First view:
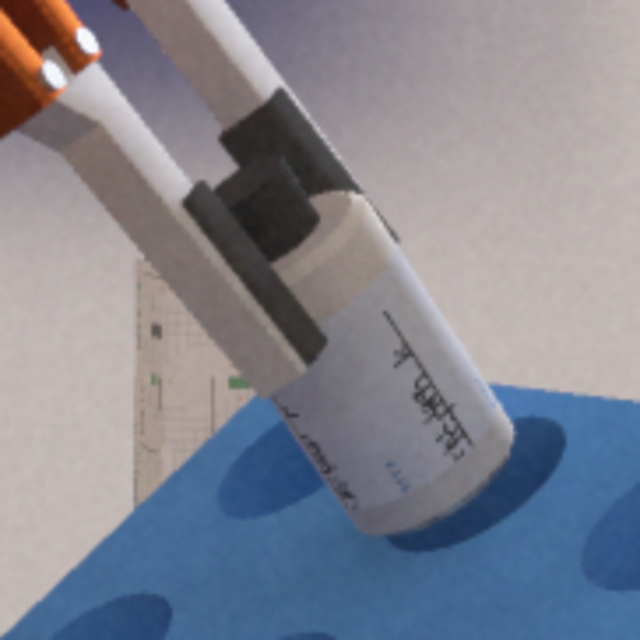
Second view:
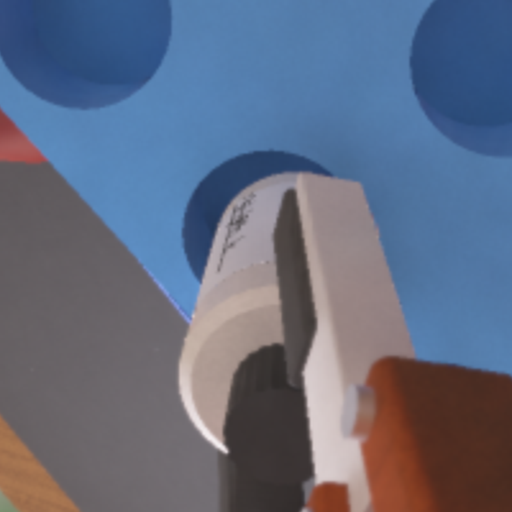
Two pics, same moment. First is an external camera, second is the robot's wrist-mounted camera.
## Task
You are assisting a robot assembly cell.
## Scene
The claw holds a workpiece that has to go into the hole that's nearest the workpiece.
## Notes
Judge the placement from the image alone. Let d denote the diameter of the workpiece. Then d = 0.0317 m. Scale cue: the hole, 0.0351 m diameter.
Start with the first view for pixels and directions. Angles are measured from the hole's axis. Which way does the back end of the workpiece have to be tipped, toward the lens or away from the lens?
Toward the lens
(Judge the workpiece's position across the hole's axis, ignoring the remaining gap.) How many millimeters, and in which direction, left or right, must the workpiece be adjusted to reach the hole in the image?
5 mm, right
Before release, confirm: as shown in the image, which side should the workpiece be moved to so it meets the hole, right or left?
Right
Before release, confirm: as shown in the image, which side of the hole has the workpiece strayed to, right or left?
Left
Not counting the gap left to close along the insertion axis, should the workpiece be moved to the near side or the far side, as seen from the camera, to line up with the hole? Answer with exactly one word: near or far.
near
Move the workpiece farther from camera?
No
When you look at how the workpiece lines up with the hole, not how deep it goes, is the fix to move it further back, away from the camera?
No
